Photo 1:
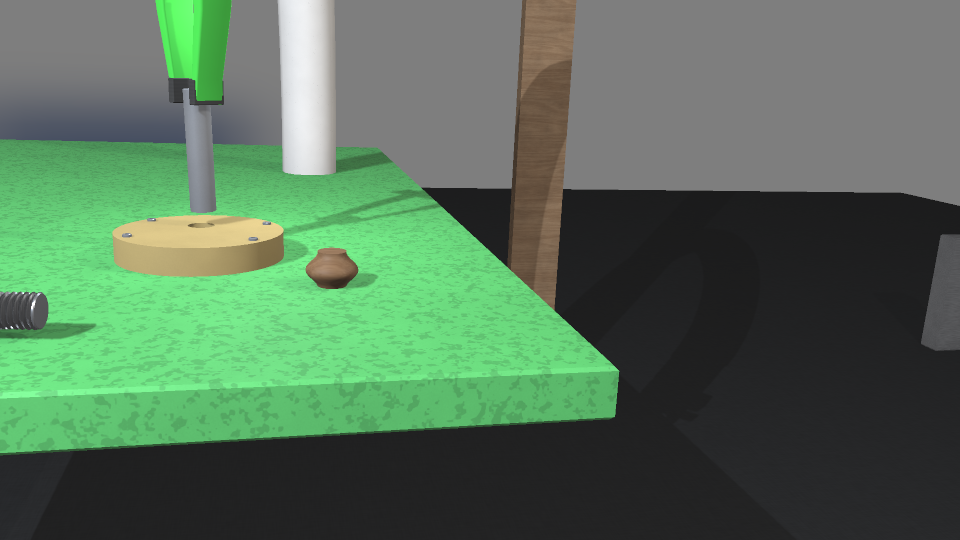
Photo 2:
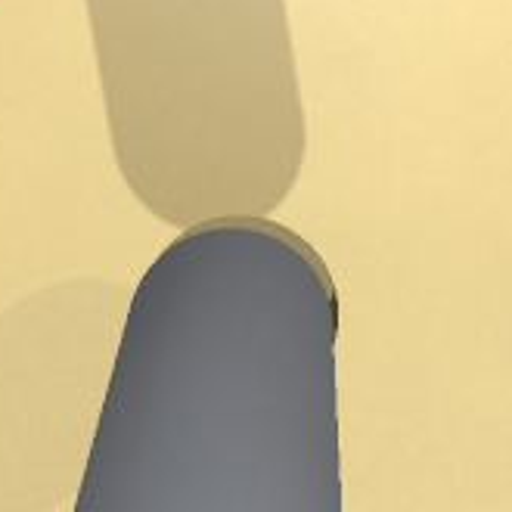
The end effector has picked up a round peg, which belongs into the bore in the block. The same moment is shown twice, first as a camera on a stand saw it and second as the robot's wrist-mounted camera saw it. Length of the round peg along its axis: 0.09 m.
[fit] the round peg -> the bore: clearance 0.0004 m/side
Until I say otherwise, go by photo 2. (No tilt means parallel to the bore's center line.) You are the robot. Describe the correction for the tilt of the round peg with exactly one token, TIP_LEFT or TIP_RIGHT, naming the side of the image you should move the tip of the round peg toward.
TIP_RIGHT

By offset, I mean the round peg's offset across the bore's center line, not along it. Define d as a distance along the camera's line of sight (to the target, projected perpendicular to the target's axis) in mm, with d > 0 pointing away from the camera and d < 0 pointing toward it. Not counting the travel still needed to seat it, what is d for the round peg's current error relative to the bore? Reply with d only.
-2

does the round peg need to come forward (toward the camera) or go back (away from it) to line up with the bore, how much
back, 2 mm

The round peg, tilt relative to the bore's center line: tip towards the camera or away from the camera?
towards

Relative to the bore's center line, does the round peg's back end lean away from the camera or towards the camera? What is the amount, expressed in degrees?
away, 2 degrees
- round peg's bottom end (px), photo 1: (203, 210)
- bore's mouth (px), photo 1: (201, 225)
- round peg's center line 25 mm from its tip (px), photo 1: (201, 177)
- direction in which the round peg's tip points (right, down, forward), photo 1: [-0.04, 0.96, 0.29]
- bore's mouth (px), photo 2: (239, 314)
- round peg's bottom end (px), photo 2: (230, 328)
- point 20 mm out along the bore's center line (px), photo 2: (225, 388)
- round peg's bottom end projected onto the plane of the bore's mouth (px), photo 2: (238, 290)
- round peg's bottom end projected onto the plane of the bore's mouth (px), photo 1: (203, 224)
